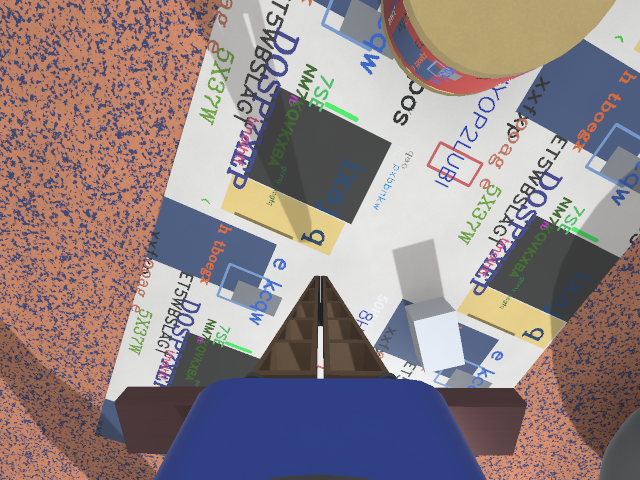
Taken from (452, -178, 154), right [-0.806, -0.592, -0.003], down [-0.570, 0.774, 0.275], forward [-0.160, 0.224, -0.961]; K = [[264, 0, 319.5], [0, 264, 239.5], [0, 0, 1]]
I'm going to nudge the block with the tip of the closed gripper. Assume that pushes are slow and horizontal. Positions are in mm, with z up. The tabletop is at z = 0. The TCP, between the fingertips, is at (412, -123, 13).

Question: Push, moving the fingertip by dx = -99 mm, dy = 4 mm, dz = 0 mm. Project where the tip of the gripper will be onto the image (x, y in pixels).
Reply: (439, 373)

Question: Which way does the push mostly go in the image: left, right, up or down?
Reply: right

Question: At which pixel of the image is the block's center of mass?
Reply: (434, 334)

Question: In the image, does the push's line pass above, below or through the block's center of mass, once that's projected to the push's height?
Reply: Below it

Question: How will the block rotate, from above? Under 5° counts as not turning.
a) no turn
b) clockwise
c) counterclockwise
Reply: c
